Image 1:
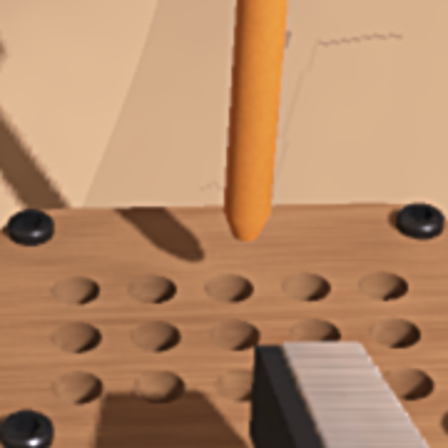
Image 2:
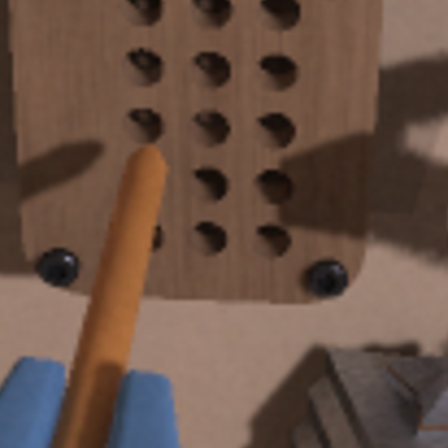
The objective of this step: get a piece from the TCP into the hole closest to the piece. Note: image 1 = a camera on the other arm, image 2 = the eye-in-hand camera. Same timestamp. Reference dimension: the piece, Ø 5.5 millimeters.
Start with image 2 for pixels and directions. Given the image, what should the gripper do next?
Shift the piece 2 mm to the left and 2 mm away from the viewer. Then slide it straight in.
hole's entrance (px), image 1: (229, 288)
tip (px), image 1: (245, 234)
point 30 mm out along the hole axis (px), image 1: (240, 72)
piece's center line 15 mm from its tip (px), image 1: (253, 123)
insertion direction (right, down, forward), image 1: [0.04, 0.79, 0.61]
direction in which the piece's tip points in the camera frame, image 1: [0.02, 0.80, 0.60]
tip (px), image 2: (149, 154)
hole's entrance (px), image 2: (142, 126)
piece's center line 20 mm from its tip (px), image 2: (127, 245)
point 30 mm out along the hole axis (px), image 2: (112, 259)
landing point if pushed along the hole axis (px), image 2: (156, 118)
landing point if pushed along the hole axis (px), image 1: (241, 297)
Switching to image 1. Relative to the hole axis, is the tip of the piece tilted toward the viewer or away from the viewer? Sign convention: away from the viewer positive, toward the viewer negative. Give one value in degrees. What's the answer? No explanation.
-1
